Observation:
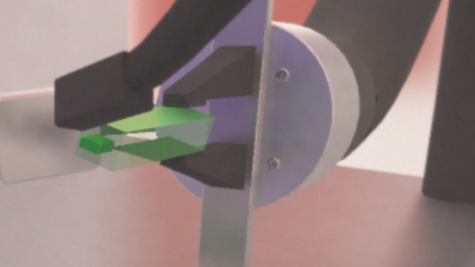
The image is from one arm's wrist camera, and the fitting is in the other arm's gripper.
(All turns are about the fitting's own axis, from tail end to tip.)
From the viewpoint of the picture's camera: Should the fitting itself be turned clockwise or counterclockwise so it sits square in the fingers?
Counterclockwise
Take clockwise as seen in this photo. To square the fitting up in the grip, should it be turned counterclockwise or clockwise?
Counterclockwise
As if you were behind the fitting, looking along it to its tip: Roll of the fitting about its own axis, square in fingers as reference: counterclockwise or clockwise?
Counterclockwise
